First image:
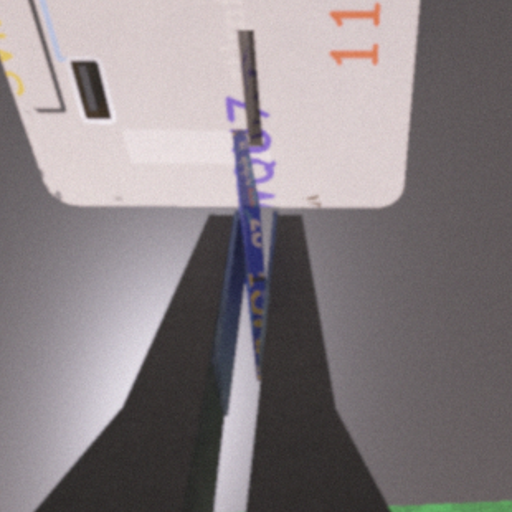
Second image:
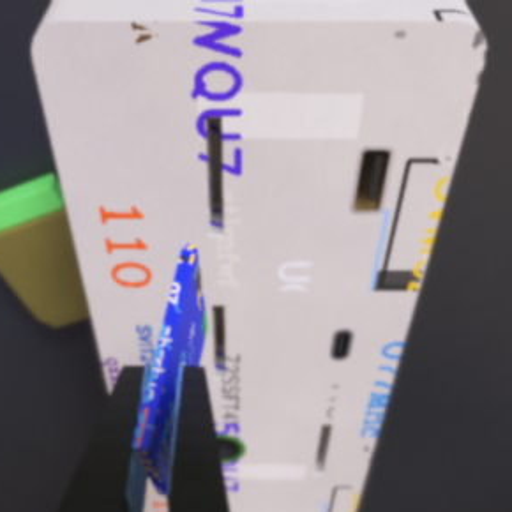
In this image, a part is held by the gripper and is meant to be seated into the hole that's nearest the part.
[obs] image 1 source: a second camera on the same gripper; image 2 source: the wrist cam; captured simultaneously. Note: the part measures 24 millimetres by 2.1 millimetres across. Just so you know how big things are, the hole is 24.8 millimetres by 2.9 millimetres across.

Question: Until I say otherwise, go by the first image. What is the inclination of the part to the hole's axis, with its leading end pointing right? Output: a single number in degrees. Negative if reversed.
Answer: -6
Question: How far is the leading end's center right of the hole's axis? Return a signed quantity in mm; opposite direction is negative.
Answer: 2.0
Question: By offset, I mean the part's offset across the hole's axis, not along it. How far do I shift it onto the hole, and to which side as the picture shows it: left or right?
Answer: 2.0 mm to the left
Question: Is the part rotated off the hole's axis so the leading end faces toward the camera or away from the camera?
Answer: away
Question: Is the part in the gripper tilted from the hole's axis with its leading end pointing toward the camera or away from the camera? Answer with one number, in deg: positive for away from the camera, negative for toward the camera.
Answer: 20
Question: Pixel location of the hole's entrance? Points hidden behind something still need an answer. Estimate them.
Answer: (251, 91)
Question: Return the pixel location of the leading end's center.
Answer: (244, 203)
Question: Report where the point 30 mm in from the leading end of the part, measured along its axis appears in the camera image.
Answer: (257, 291)
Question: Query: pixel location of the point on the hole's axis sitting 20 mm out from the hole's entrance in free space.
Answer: (240, 154)
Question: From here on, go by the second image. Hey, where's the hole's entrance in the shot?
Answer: (215, 181)
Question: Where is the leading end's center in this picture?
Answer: (196, 288)
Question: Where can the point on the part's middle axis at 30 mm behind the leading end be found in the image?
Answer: (155, 462)
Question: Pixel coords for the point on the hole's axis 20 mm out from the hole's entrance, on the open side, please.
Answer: (211, 243)
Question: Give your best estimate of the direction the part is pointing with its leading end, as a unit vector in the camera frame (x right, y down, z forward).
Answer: [0.18, -0.92, 0.34]
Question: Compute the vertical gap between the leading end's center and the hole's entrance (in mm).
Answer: 32.7 mm
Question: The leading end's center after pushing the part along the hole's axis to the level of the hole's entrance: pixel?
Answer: (205, 179)
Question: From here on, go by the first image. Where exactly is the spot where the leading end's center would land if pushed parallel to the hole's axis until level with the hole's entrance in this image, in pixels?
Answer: (261, 93)
